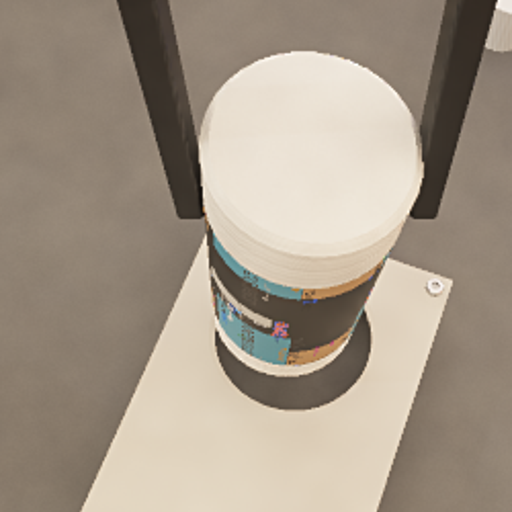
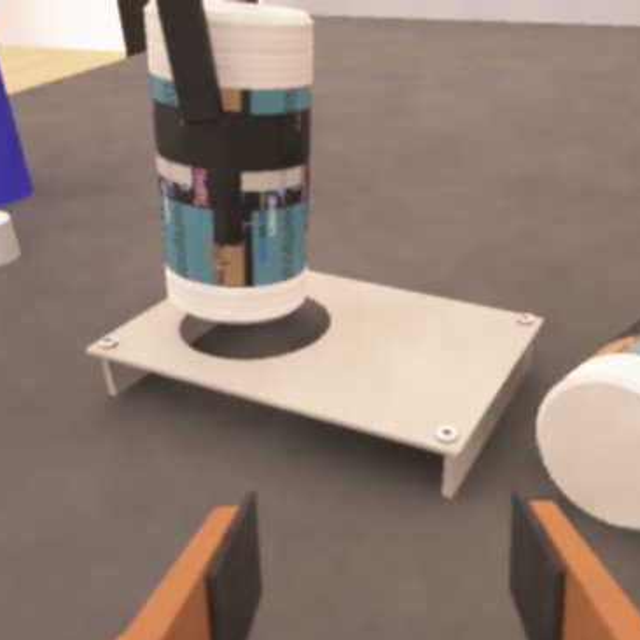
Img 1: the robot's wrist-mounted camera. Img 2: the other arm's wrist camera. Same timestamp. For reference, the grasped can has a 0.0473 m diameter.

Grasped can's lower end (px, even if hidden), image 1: (284, 309)
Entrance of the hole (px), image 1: (293, 335)
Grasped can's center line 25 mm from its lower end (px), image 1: (290, 277)
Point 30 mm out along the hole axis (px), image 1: (296, 293)
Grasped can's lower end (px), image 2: (238, 297)
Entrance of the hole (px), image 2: (255, 320)
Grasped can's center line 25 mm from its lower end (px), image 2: (236, 226)
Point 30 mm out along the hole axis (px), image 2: (246, 240)
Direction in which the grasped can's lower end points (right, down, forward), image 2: [-0.08, 0.83, 0.54]
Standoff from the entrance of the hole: 10.4 mm
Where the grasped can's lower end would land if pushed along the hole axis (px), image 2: (241, 323)
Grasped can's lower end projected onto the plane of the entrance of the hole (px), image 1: (284, 323)
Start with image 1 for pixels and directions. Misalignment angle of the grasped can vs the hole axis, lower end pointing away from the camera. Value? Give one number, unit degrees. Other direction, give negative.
4
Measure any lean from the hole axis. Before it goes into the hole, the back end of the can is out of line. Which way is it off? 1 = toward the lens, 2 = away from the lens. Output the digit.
1
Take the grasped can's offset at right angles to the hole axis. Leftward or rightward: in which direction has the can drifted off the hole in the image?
Leftward
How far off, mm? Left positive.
3.5 mm
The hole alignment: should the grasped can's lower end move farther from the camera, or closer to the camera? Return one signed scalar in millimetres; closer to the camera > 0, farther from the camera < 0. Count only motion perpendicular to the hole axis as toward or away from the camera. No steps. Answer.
4.3
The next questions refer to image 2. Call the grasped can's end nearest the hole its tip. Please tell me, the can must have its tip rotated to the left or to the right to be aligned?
To the right.
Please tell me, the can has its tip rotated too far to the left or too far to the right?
Too far to the left.
